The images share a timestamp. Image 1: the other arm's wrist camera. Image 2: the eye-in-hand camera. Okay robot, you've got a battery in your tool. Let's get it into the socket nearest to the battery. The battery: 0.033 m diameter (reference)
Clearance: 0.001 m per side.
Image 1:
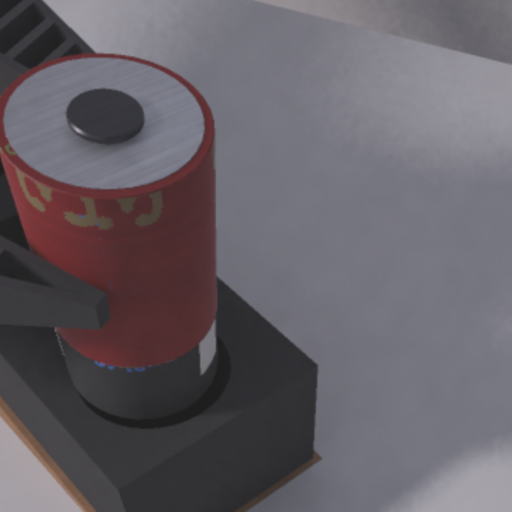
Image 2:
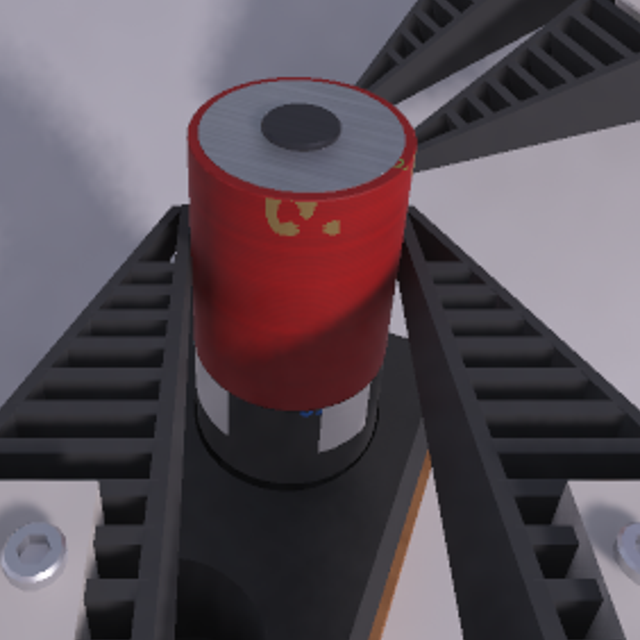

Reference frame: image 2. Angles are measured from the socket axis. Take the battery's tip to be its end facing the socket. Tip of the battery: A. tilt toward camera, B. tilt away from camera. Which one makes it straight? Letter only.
B
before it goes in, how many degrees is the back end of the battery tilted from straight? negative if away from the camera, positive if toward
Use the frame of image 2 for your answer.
-7°
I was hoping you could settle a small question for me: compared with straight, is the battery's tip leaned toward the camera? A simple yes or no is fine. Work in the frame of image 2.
Yes
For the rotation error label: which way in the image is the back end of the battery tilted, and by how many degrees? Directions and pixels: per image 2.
Right, 4°
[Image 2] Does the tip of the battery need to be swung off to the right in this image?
Yes.
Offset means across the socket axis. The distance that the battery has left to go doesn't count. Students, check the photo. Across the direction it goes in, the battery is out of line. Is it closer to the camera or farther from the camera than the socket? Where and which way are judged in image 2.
Closer
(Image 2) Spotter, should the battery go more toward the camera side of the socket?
No
